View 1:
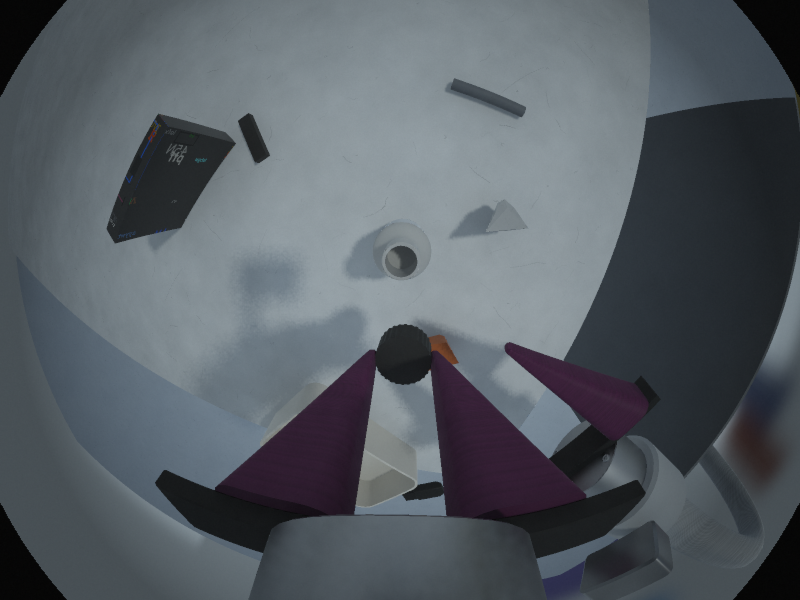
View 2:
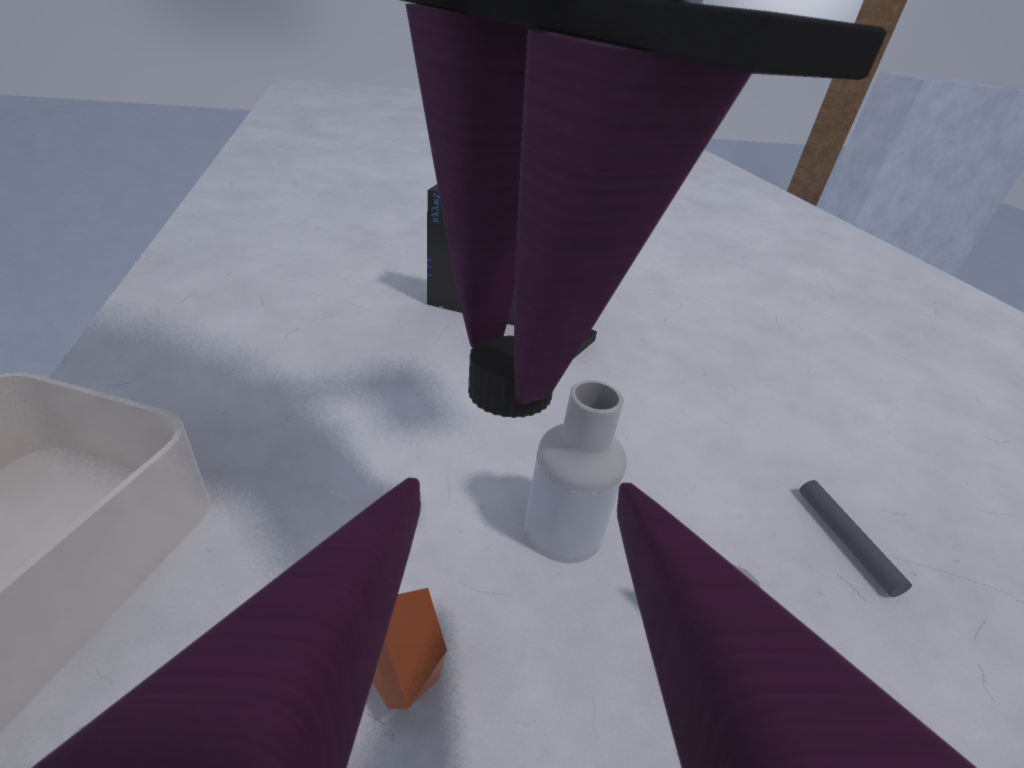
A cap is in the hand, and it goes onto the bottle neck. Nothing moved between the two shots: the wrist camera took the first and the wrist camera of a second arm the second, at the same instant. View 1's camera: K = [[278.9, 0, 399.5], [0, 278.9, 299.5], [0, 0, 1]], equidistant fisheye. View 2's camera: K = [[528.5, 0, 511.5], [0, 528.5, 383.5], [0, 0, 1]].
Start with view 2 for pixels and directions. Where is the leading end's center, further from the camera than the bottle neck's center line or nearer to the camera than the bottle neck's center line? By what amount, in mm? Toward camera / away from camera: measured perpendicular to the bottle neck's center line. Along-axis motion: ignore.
nearer, 28.0 mm
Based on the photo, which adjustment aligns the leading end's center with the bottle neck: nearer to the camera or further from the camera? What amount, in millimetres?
further, 28.0 mm
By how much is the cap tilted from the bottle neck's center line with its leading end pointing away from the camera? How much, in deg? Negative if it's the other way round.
-4
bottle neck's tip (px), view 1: (401, 261)
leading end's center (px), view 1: (405, 347)
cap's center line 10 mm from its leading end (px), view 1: (403, 358)
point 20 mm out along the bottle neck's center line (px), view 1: (400, 271)
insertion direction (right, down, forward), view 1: [0.02, -0.33, 0.94]
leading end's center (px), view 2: (510, 393)
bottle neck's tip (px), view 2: (597, 395)
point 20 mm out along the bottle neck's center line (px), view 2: (608, 349)
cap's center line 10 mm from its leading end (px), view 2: (512, 365)
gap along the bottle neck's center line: 15.1 mm
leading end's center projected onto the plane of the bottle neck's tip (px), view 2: (505, 429)
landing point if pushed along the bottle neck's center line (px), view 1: (405, 334)
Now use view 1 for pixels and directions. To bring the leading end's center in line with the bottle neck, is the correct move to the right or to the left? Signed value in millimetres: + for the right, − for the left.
-3.0
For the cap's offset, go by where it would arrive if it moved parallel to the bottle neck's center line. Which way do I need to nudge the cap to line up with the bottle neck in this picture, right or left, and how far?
Left, 3.0 mm
